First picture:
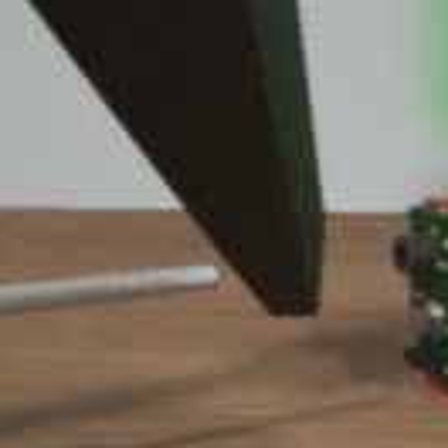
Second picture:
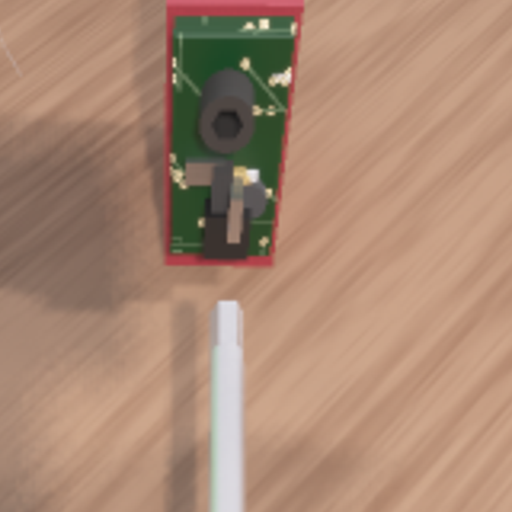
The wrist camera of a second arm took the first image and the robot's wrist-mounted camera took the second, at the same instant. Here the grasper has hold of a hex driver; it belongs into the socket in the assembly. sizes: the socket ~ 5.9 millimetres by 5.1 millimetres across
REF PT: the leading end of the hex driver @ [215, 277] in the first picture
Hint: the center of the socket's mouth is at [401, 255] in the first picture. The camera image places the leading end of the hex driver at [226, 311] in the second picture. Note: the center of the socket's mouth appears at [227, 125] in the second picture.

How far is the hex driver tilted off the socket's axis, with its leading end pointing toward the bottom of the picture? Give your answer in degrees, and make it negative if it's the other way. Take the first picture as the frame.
0

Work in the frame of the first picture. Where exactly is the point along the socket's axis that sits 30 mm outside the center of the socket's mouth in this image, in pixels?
[285, 268]

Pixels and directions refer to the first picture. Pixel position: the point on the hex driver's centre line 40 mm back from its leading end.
[15, 299]

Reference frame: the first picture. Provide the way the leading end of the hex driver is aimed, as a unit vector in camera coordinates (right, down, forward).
[0.85, -0.14, 0.51]

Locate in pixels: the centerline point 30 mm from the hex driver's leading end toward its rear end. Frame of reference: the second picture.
[226, 454]

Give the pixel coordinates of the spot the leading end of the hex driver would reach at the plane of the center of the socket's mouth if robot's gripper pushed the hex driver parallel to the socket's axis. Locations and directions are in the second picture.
[227, 126]

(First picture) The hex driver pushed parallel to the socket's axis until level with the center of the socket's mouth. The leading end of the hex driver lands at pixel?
[401, 255]
